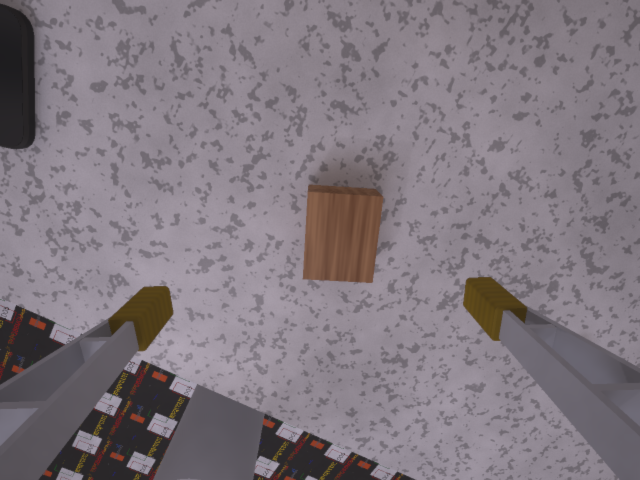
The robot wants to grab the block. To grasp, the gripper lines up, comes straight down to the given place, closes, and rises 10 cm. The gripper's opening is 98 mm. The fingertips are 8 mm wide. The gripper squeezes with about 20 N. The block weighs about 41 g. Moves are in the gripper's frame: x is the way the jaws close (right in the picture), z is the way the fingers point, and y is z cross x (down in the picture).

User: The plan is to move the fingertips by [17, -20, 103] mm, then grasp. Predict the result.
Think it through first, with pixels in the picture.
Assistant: Open fingertips: [262, 188] and [423, 183]
Their height above the table: 18 mm
Way in: clear.
The fingers overlap it by 10 mm from their tips.
They meet a corner or a slope.
That's too steep for friction to hold.
Answer: It slips out as the fingers close.
